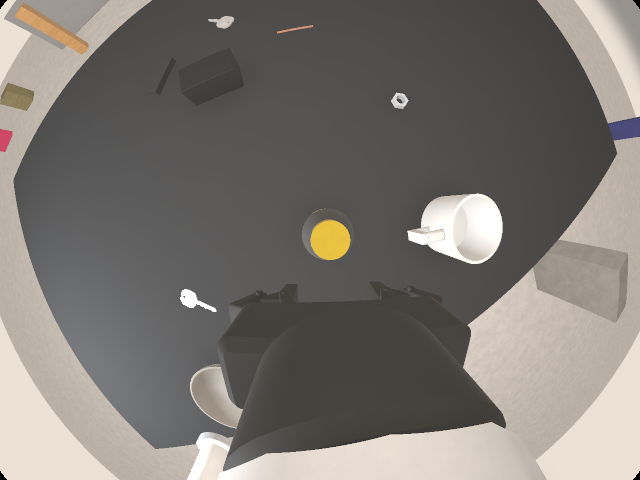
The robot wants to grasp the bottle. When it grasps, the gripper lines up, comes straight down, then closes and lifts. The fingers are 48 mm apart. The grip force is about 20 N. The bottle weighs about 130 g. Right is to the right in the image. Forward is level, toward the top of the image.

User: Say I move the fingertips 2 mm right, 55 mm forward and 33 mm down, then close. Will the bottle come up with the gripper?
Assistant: No

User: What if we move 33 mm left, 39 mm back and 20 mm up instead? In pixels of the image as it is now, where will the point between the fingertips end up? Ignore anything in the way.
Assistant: (283, 357)

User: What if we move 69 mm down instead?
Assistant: (328, 269)
